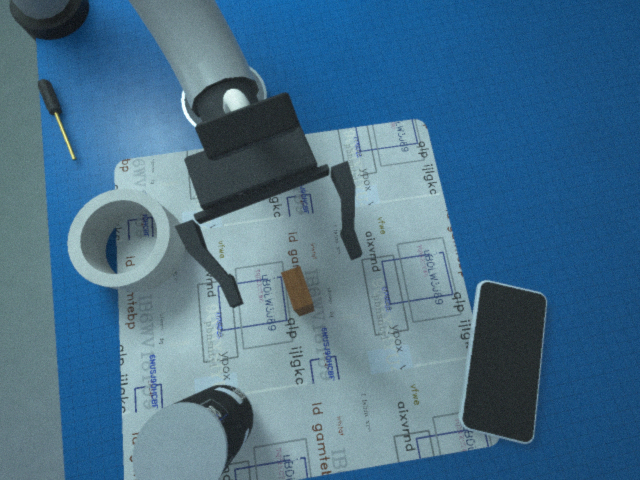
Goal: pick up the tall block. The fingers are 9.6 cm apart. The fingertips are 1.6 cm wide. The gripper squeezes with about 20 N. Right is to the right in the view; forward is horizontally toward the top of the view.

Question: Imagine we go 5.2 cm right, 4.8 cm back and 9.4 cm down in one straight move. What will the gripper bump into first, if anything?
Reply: The table
